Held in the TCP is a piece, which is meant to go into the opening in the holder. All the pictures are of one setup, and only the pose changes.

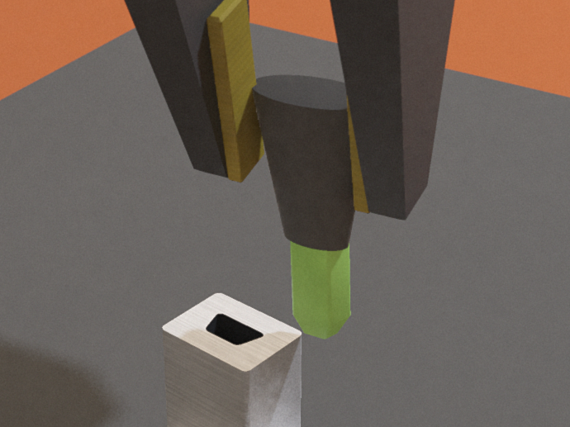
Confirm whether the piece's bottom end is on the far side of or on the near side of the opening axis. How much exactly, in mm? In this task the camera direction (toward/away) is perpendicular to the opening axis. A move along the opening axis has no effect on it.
Near side, 3 mm
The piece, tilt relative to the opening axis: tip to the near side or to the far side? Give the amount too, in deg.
Near side, 2 deg
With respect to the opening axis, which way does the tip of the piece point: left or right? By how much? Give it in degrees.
Right, 2 deg
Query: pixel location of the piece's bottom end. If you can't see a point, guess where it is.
[318, 331]

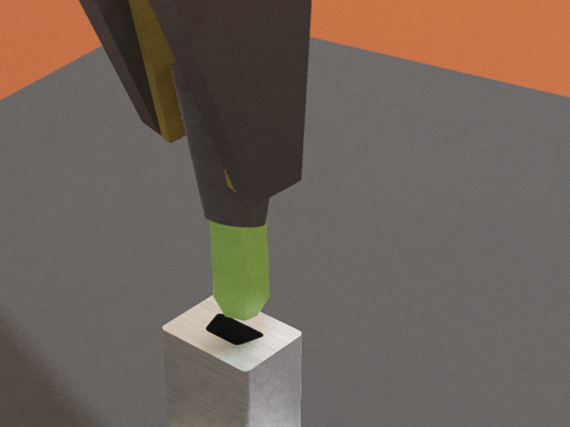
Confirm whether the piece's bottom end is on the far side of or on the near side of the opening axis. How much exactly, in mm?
Far side, 1 mm
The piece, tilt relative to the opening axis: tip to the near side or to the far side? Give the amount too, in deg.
Near side, 8 deg
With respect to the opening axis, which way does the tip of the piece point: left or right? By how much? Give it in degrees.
Right, 1 deg
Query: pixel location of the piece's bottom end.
[239, 315]

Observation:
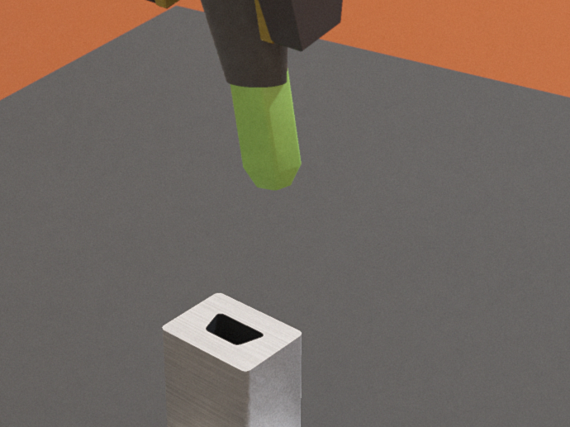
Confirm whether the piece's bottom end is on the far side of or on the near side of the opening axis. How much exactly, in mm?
Near side, 1 mm
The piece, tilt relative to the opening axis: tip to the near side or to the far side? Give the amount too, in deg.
Near side, 8 deg
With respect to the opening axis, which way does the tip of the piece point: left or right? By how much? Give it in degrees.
Right, 8 deg
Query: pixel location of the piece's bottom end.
[271, 185]

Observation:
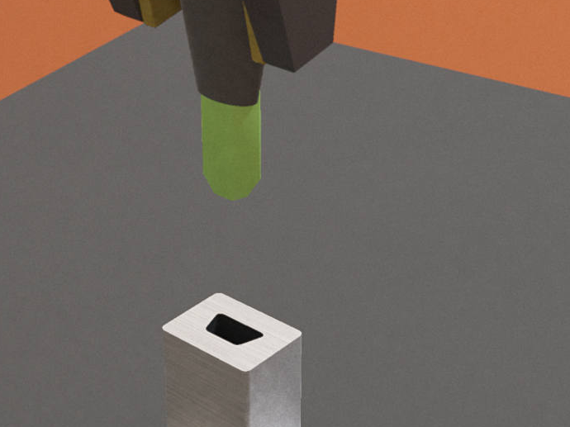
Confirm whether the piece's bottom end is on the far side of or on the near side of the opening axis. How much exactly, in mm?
0 mm
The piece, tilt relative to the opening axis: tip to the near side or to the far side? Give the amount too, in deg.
0 deg
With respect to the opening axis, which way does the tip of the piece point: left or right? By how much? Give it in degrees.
0 deg
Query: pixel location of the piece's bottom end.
[229, 193]

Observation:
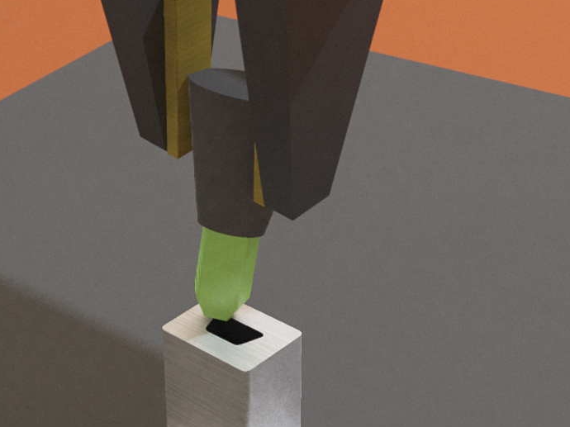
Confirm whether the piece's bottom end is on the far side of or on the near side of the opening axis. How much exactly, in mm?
Far side, 4 mm
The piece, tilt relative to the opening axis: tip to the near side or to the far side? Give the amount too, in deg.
0 deg
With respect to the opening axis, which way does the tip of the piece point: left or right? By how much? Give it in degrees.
Left, 9 deg
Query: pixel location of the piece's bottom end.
[217, 313]

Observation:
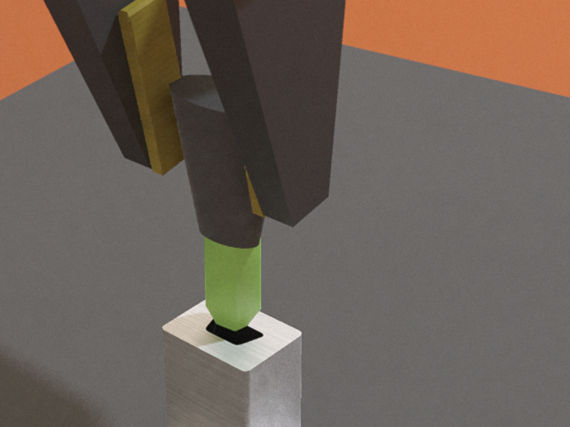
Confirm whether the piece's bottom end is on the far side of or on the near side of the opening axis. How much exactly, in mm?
Far side, 2 mm
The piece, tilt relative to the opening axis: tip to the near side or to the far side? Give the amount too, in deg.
Far side, 1 deg
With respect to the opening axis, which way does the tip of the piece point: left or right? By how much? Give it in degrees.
0 deg
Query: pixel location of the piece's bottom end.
[230, 323]

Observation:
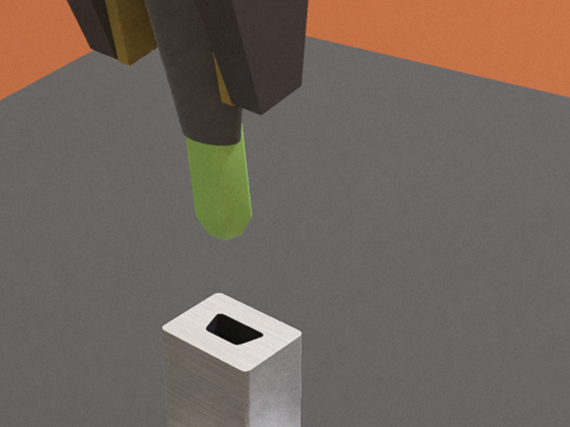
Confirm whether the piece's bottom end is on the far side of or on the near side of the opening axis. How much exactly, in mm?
Near side, 2 mm
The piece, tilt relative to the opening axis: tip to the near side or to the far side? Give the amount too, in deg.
Near side, 2 deg
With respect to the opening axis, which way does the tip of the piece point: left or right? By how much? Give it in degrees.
Right, 5 deg
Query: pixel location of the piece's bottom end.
[222, 233]

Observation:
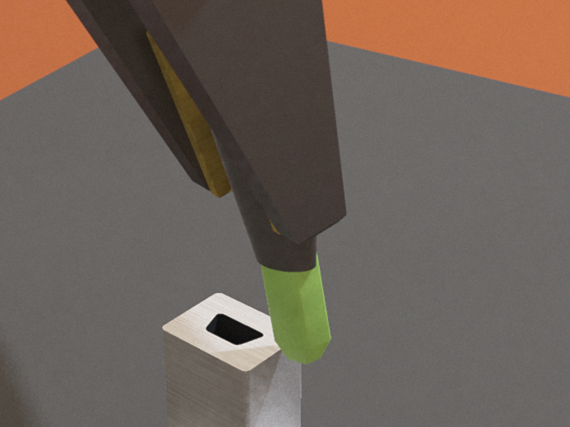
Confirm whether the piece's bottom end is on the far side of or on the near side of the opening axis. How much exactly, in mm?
Near side, 8 mm
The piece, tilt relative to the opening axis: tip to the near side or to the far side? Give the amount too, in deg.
Near side, 6 deg
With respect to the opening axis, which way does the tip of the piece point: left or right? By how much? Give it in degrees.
Right, 9 deg
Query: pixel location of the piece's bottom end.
[302, 357]
